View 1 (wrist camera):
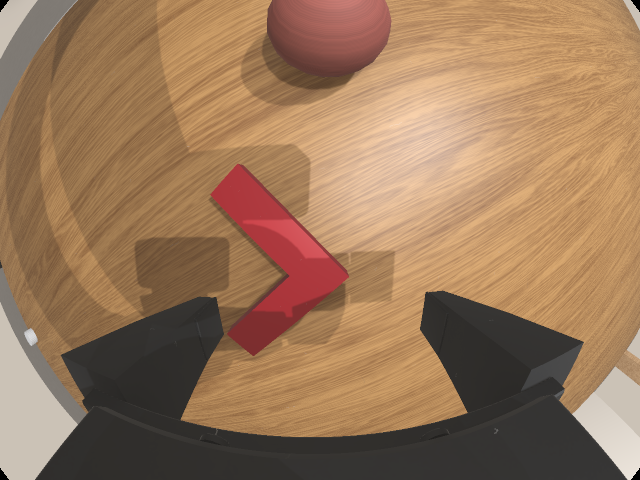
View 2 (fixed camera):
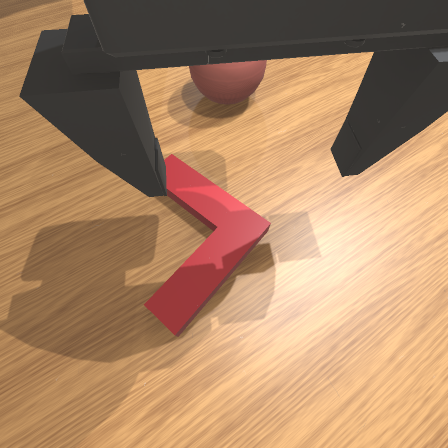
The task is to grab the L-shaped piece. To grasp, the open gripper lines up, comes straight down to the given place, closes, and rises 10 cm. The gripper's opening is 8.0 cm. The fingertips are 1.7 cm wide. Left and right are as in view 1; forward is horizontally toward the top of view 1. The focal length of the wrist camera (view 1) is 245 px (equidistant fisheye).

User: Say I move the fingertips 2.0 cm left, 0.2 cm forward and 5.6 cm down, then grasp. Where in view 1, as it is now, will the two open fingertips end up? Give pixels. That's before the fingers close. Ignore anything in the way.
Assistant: [222, 266] and [353, 264]

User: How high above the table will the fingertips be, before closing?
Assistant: 0.6 cm

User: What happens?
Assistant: It's held firmly, and lifts cleanly.
